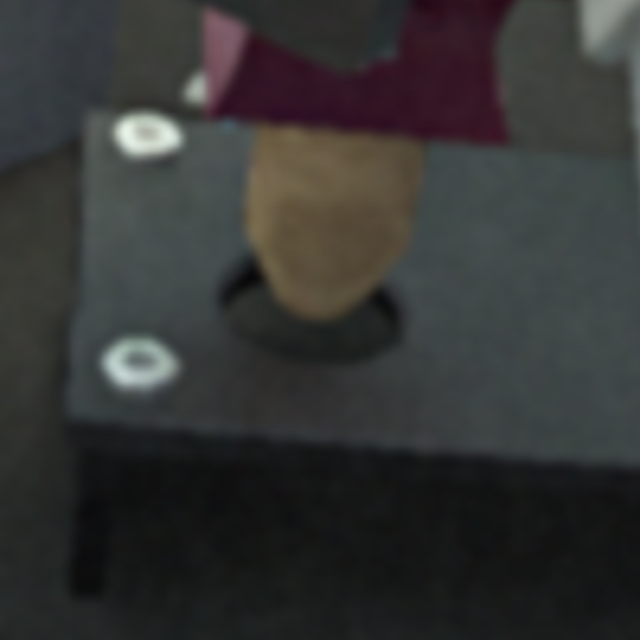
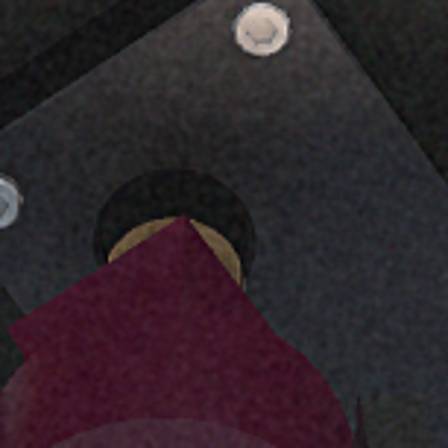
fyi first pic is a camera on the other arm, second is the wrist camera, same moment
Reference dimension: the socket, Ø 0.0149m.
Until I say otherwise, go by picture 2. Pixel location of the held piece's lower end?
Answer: [174, 248]
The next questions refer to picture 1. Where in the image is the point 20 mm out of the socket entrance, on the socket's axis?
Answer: [348, 101]
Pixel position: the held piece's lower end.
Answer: [315, 293]
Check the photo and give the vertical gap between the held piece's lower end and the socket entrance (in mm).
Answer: 1.0 mm
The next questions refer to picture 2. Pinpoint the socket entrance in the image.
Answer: [174, 243]
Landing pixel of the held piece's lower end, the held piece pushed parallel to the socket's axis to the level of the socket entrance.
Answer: [174, 243]
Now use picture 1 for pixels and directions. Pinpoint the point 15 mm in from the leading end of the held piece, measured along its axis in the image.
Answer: [341, 143]
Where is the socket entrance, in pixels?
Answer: [314, 303]
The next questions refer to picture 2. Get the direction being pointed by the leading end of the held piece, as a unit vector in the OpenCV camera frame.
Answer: [0.00, -0.24, 0.97]
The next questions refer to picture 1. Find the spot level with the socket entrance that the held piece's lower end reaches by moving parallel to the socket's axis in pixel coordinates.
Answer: [314, 303]
